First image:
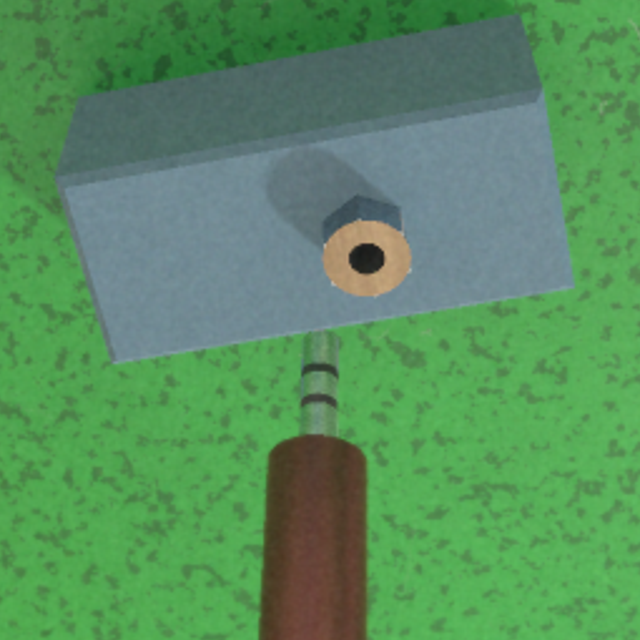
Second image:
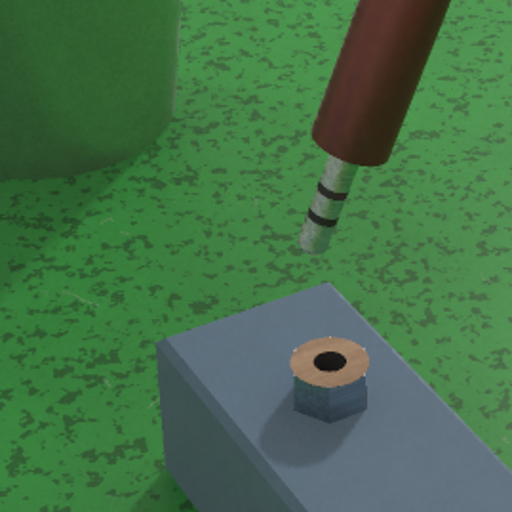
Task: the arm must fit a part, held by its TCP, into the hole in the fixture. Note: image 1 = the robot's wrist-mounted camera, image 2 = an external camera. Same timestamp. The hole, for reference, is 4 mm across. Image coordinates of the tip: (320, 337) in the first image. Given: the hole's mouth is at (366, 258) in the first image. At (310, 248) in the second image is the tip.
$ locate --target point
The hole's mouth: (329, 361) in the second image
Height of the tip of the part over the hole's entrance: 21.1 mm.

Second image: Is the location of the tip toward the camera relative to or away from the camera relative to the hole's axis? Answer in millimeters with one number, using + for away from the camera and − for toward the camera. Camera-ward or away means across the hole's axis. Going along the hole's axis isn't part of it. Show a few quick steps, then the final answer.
The second image: tip at (310, 248), hole at (329, 361)
The first image: tip at (320, 337), hole at (366, 258)
Let g be the gap along the axis, d the offset away from the second image's camera, and s the offset to the right in the second image
s ≈ -2.0 mm
In the second image it looks 12.7 mm out along the axis: 0.78 g + 0.62 d = 12.7
In the first image it looks -4.9 mm across the axis (right is positive): 0.93 d - 0.36 s = -4.9
Solving: g = 21.1 mm, d = -6.0 mm
Answer: -6.0

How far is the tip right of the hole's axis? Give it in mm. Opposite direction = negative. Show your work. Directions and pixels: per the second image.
Tip at (310, 248), hole at (329, 361)
Gap along the axis ≈ 21.1 mm
Pushed straight in, it lands at (313, 394)
Its miss has a component of 17.0 px left
Scale that way ≈ 8.32 px/mm
Offset = 17.0 / 8.32 = 2.0 mm
Answer: -2.0

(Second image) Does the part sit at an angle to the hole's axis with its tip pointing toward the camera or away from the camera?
toward

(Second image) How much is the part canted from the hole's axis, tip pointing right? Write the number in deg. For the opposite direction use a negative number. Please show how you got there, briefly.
Tip at (310, 248)
30 mm back along its center line: (399, 15)
If it were straight, that would be at (305, 12)
The difference has a component of 94.2 px right
At about 9.56 px/mm, that's 94.2 / 9.56 = 9.9 mm
Its tail end leans asin(9.9 / 30) = 19° that way, so its tip points left
Answer: -19

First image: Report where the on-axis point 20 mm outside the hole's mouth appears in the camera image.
(373, 363)

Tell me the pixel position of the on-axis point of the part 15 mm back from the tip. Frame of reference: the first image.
(317, 472)

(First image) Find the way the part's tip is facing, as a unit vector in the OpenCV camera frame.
[0.07, -0.71, 0.70]

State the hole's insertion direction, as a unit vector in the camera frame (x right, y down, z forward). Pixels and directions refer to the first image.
[0.05, -0.43, 0.90]

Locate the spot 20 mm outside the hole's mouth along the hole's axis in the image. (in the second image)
(327, 226)

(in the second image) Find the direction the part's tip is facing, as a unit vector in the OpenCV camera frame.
[-0.33, 0.81, 0.47]

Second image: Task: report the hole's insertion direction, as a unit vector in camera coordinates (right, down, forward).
[-0.01, 0.81, 0.58]

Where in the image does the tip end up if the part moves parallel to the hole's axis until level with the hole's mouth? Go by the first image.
(319, 228)

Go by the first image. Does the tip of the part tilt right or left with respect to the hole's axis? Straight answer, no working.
right

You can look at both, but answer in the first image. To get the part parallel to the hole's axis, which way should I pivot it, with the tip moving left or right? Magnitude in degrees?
2° left
